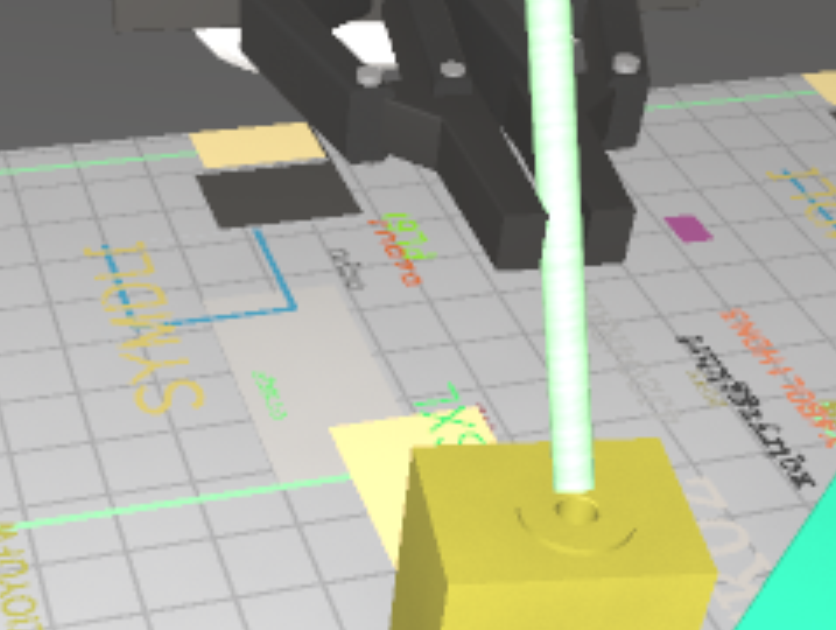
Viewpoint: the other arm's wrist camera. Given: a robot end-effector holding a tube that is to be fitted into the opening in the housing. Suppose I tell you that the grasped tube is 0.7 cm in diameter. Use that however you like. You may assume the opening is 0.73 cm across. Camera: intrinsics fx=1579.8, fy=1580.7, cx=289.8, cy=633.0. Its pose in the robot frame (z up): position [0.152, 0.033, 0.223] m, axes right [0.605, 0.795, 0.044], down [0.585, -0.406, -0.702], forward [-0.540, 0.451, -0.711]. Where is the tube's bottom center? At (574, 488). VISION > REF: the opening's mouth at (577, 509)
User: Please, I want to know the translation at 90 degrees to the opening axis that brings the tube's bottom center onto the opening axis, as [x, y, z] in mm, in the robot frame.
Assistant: [0.3, 1.8, 0.0]
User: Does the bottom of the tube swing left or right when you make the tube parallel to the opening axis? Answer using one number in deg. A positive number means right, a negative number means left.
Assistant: -15.3
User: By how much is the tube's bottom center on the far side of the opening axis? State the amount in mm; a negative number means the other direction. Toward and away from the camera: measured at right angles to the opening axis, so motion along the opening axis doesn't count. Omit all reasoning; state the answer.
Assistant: -1.3
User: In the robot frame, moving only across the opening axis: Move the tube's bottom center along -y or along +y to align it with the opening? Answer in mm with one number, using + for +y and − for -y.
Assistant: 1.8
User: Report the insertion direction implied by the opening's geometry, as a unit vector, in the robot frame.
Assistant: [0.00, 0.00, -1.00]
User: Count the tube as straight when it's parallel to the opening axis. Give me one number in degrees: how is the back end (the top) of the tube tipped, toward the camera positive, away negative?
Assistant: -27.0°
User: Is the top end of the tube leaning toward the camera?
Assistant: No
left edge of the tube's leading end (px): (553, 489)
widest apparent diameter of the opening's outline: 43 px
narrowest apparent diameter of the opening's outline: 27 px
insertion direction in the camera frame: [-0.04, 0.70, 0.71]
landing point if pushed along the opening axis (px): (568, 512)
